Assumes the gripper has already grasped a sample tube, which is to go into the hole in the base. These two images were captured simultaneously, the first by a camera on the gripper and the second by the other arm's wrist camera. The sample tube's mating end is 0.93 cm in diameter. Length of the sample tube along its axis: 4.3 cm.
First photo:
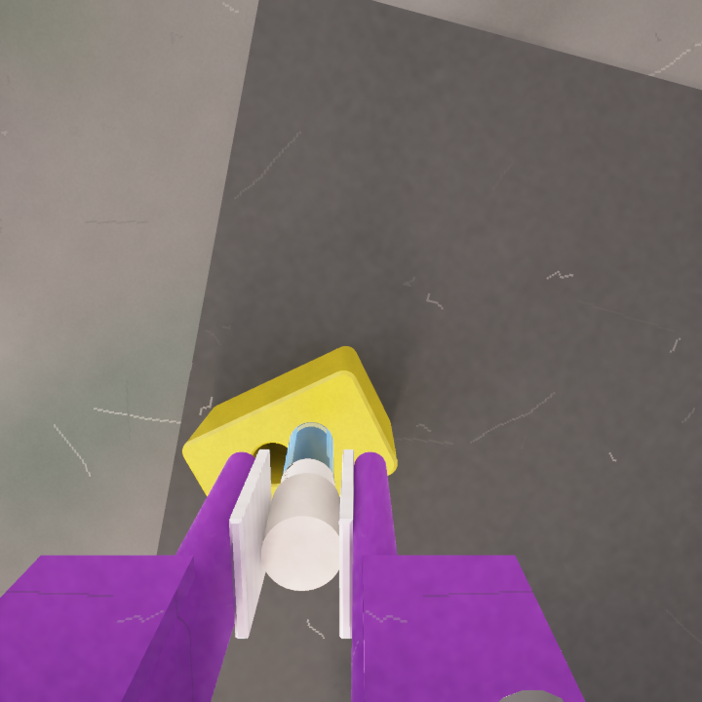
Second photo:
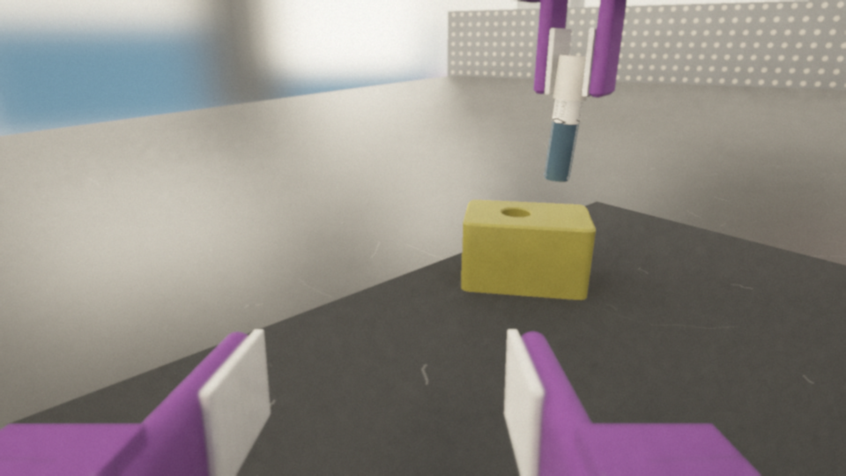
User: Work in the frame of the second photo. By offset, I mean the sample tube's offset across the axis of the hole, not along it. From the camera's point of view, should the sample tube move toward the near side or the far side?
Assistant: Toward the near side.

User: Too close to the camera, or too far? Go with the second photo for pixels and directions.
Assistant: Too far.

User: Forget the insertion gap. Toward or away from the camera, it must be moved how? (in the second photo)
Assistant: Toward the camera

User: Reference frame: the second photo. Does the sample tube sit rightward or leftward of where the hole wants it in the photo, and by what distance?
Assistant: Rightward, 13.6 mm

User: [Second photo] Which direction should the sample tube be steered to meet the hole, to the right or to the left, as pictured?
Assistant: It should be steered to the left.

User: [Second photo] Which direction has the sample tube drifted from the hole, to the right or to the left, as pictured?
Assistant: It has drifted to the right.

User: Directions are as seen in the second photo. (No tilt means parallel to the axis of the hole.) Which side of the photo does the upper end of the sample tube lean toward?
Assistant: The right.

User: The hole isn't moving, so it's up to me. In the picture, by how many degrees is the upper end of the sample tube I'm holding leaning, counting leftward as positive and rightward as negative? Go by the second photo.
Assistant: -3°

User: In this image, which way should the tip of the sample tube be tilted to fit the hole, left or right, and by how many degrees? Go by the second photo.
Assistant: Right, 3 degrees
